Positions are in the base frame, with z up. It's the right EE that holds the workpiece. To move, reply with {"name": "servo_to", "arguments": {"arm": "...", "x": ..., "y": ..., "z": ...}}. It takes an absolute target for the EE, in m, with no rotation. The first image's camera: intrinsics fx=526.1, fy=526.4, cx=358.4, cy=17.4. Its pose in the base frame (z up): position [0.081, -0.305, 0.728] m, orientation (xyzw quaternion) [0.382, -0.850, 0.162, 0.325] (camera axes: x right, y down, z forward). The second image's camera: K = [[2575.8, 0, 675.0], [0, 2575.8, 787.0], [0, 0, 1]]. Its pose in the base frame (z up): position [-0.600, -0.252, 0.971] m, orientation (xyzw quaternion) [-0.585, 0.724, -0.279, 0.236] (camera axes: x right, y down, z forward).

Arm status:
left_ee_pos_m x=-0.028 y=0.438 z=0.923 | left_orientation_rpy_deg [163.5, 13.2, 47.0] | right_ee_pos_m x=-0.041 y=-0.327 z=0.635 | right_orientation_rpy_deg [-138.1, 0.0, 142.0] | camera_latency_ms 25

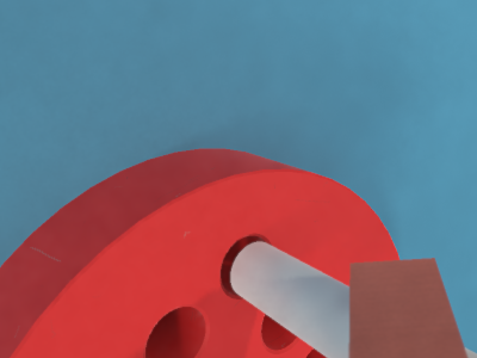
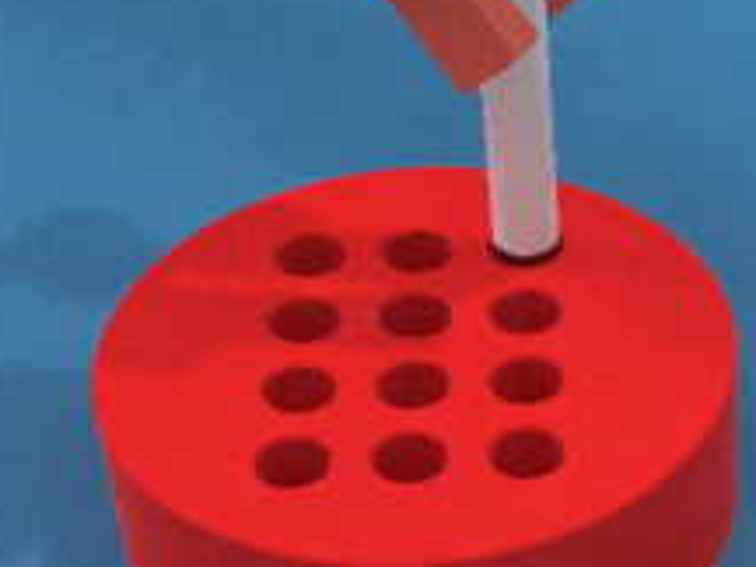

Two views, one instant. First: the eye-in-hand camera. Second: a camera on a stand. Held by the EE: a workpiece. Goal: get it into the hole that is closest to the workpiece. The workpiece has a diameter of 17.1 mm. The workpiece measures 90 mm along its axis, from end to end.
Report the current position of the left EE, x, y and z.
x=-0.028 y=0.438 z=0.923
